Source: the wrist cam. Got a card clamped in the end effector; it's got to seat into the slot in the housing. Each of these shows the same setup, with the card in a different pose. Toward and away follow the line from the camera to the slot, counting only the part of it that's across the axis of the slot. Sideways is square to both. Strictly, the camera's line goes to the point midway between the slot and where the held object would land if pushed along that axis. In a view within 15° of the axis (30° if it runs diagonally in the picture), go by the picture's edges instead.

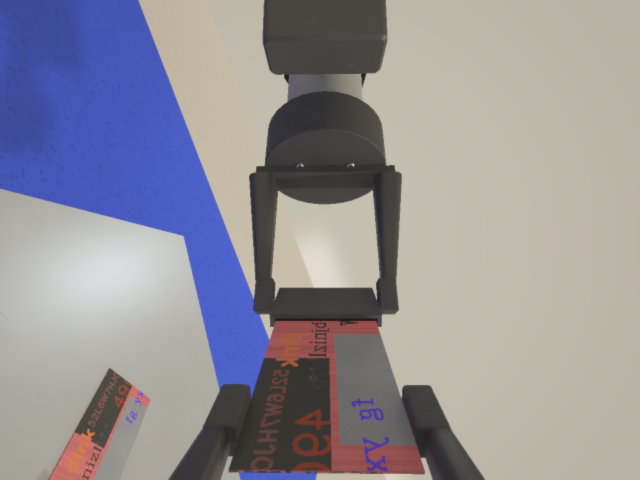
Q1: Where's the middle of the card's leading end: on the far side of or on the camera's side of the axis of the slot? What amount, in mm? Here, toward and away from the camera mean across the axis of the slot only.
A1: 0.0 mm
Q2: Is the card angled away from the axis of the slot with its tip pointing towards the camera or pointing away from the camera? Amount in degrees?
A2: 0 degrees
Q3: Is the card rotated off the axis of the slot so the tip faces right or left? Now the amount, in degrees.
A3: 0 degrees
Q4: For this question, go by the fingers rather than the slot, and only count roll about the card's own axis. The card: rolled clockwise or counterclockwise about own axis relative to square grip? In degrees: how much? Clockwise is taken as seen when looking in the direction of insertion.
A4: 0 degrees
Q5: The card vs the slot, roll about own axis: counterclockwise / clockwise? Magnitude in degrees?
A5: 0 degrees
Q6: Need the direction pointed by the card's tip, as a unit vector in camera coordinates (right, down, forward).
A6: [0.02, -0.23, 0.97]

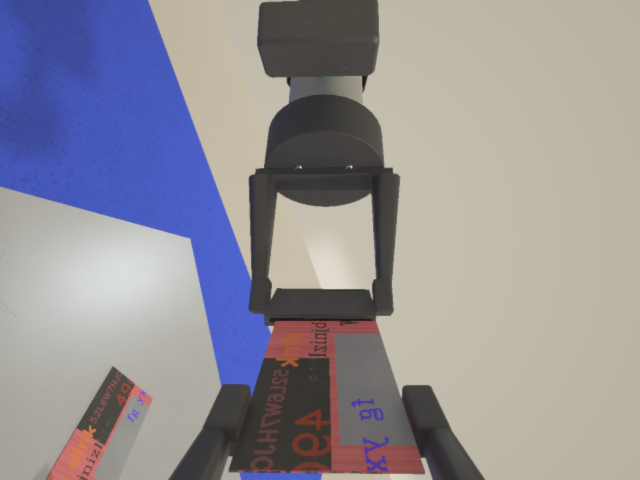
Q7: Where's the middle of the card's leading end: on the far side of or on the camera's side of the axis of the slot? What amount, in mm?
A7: camera's side, 0.4 mm
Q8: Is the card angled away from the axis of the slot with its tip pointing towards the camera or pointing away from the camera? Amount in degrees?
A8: towards, 1 degree
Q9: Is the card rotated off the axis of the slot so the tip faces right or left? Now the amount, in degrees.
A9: left, 2 degrees
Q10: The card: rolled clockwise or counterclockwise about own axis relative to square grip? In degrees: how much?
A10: 0 degrees
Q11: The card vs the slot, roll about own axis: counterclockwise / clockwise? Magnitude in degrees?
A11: 0 degrees
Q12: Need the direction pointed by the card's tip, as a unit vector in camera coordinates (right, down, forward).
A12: [0.02, -0.23, 0.97]

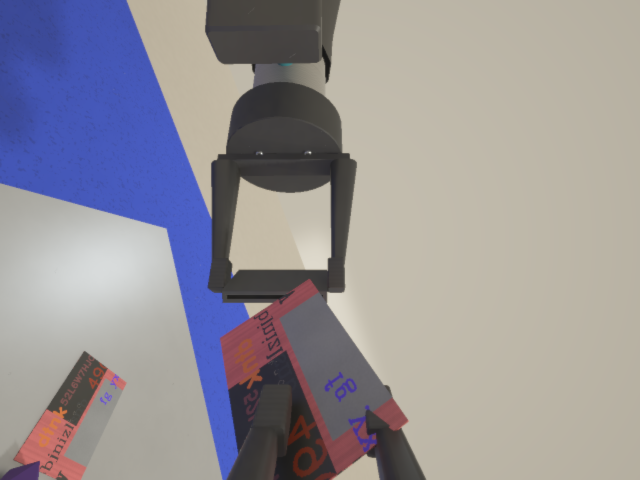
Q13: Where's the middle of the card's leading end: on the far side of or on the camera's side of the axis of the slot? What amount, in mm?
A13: camera's side, 1.3 mm
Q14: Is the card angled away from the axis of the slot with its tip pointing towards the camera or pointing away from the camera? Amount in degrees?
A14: towards, 1 degree
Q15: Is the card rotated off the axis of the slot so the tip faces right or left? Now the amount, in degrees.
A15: left, 25 degrees
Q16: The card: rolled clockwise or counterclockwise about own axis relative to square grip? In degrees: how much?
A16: counterclockwise, 26 degrees
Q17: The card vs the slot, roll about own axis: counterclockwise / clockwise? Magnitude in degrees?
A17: counterclockwise, 28 degrees
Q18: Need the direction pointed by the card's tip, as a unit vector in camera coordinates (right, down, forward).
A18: [-0.37, -0.38, 0.85]

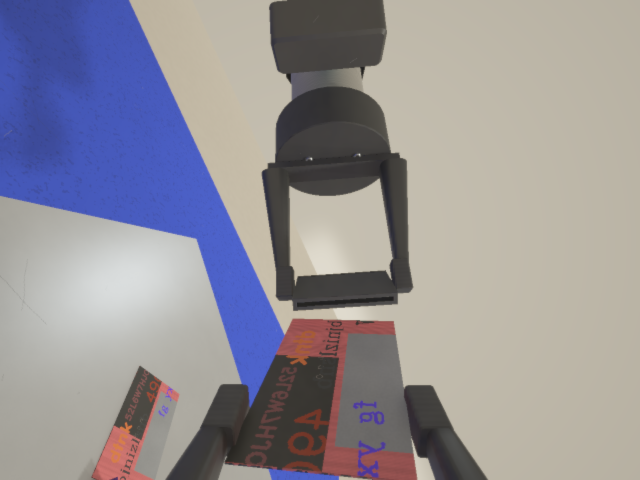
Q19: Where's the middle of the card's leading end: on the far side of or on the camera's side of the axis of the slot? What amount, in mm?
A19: far side, 3.8 mm
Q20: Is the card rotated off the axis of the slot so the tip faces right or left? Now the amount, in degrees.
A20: right, 8 degrees
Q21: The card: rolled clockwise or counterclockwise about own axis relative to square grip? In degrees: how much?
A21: counterclockwise, 2 degrees
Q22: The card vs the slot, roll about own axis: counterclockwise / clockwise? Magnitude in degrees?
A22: clockwise, 2 degrees
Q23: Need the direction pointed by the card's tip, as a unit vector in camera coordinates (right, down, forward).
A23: [0.15, -0.25, 0.96]

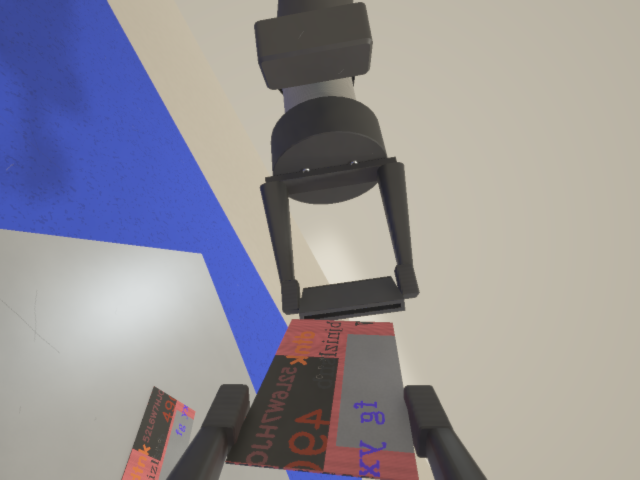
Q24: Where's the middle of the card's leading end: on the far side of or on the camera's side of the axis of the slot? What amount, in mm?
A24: camera's side, 1.5 mm
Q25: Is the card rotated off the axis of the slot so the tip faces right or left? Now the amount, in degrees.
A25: right, 7 degrees
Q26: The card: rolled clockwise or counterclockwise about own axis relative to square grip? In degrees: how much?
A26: counterclockwise, 2 degrees
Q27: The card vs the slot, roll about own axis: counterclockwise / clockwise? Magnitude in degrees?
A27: clockwise, 7 degrees
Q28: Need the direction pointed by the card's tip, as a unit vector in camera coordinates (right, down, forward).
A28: [0.14, -0.24, 0.96]

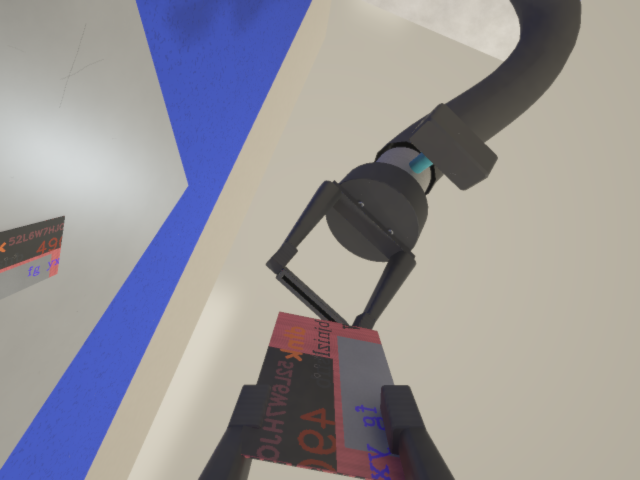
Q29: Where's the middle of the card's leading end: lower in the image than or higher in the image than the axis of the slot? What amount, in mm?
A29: lower, 3.6 mm
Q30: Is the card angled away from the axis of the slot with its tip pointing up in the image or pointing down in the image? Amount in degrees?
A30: up, 15 degrees
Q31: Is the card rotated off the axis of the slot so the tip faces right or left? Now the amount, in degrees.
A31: right, 7 degrees
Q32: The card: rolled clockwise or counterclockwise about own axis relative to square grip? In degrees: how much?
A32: clockwise, 12 degrees
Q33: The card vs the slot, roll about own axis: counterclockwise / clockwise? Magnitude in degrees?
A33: counterclockwise, 31 degrees
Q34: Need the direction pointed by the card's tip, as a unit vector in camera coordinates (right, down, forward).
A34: [0.02, -0.23, 0.97]

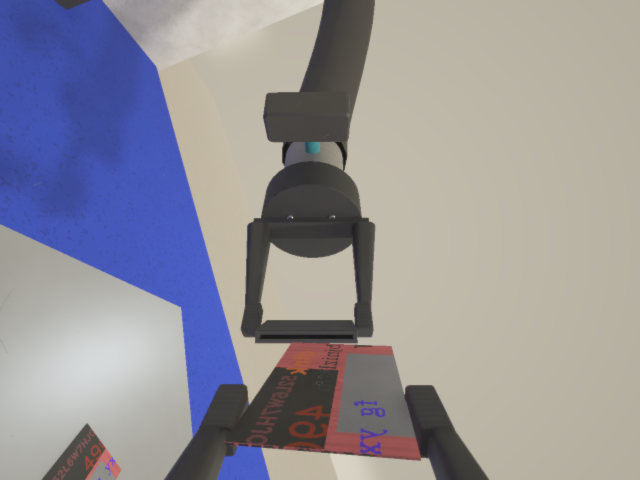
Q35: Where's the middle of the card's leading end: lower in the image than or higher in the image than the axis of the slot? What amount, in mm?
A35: lower, 1.0 mm
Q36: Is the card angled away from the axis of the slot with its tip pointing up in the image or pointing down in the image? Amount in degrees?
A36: up, 6 degrees
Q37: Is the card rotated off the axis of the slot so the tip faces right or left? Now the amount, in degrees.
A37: right, 7 degrees
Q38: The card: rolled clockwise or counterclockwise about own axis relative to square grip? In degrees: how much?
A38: 0 degrees
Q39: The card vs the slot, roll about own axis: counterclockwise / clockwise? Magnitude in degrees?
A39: 0 degrees
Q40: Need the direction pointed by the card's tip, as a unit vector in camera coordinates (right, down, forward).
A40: [0.13, -0.01, 0.99]

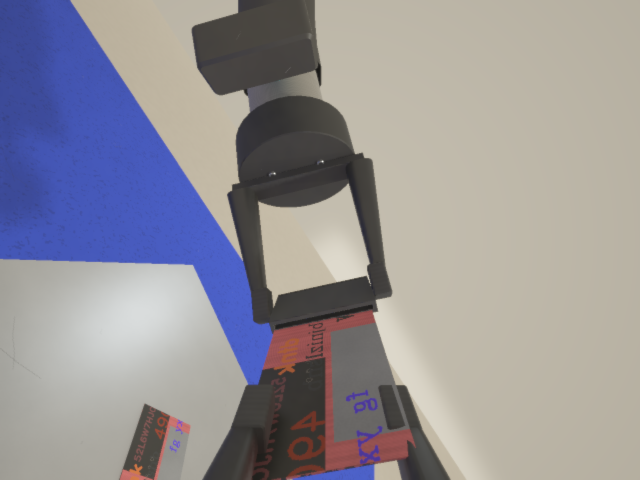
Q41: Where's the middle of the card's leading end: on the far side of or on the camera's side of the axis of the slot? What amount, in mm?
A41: camera's side, 0.2 mm
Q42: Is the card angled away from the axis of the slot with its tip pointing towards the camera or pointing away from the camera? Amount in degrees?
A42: 0 degrees
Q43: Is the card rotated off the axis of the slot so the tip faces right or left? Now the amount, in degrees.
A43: 0 degrees
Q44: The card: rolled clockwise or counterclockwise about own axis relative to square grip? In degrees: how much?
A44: counterclockwise, 13 degrees
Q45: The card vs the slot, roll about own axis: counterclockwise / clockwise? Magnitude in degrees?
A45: 0 degrees
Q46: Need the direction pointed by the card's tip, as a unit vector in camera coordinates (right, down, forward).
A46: [0.02, -0.24, 0.97]
